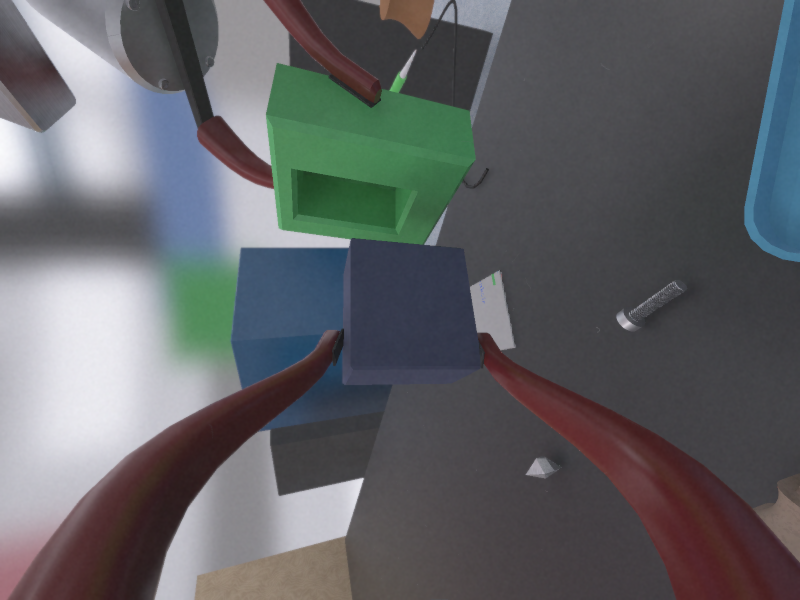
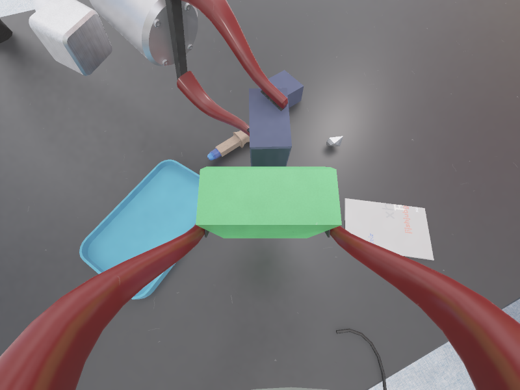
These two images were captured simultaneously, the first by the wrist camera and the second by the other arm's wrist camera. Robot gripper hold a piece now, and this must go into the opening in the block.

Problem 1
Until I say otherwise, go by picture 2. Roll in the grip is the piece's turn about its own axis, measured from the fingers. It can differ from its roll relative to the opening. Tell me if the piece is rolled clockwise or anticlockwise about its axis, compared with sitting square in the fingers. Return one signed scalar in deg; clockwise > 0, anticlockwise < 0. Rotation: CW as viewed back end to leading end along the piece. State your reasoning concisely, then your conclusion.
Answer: Across its leading end, its midline runs from (252, 164) to (286, 163)
Square in the fingers, that would run from (252, 162) to (285, 165)
So it's rolled about 14° clockwise
=> +14
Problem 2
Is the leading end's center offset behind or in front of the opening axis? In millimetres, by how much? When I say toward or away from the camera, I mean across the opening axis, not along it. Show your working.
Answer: Picture 2: leading end at (269, 163), opening at (272, 186)
Picture 1: leading end at (400, 260), opening at (352, 206)
Let g be the gap along the axis, d the offset away from picture 2's camera, and s the offset to the right in picture 2
s ≈ -2.1 mm
In picture 2 it looks 16.8 mm out along the axis: 0.95 g - 0.31 d = 16.8
In picture 1 it looks 21.7 mm across the axis (right is positive): 0.99 d - 0.14 s = 21.7
Solving: g = 24.7 mm, d = 21.6 mm
=> behind, 21.6 mm
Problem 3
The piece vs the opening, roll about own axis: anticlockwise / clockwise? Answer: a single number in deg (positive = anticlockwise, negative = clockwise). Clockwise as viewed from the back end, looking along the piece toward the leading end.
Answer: +1
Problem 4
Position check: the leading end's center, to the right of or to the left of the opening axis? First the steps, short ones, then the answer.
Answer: Leading end at (269, 163), opening at (272, 186)
Gap along the axis ≈ 24.6 mm
Pushed straight in, it lands at (269, 195)
Its miss has a component of 3.1 px to the left
Scale that way ≈ 1.5 px/mm
Offset = 3.1 / 1.5 = 2.1 mm
=> left
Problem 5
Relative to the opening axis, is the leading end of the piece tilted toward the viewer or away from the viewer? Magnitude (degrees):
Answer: toward, 2°
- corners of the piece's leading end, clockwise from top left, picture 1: (353, 238), (460, 248), (438, 277), (346, 271)
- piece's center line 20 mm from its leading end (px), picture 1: (403, 303)
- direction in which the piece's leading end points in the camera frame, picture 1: [-0.06, -0.91, 0.41]
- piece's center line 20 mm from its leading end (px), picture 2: (268, 140)
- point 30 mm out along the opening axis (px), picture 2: (271, 142)
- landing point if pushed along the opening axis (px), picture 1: (400, 212)
